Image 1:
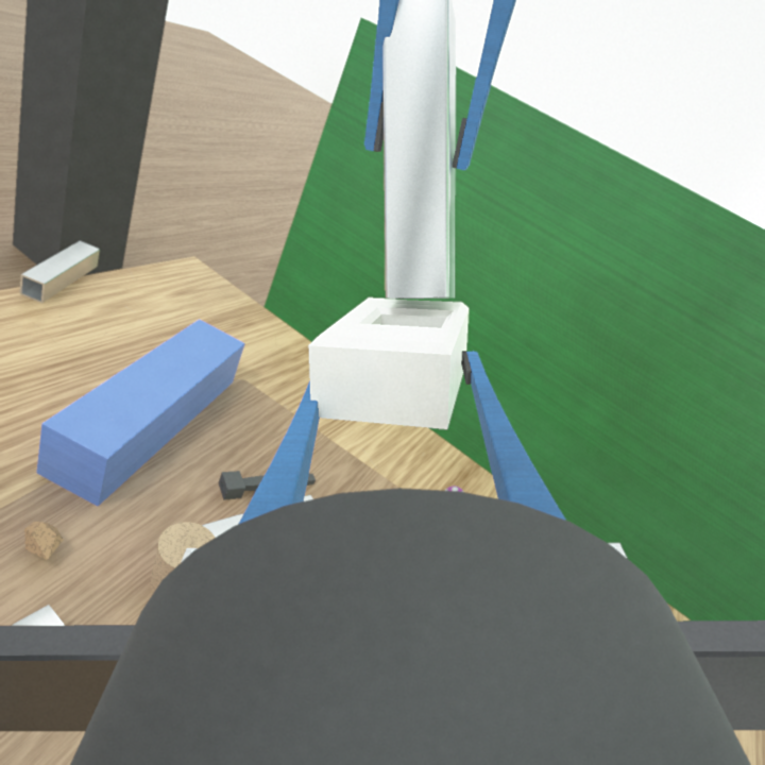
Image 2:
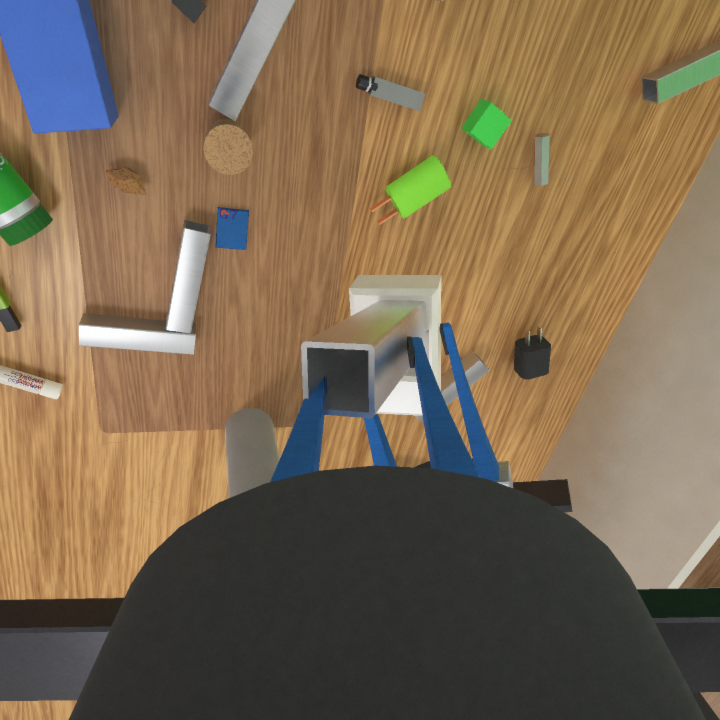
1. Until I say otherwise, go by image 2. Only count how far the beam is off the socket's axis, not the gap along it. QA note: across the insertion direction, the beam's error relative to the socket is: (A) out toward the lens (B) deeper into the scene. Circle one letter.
A
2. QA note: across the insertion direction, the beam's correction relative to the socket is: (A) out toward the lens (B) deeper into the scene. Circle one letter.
B
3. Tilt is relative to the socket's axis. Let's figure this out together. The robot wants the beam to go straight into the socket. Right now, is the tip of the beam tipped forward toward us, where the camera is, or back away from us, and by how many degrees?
Back away from us, 9 degrees.
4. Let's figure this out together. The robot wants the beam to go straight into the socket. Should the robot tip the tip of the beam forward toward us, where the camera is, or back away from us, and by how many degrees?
Forward toward us, 9 degrees.
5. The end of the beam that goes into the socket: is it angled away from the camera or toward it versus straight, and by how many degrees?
Away from the camera, 9°
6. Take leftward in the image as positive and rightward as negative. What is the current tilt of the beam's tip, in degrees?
-7°
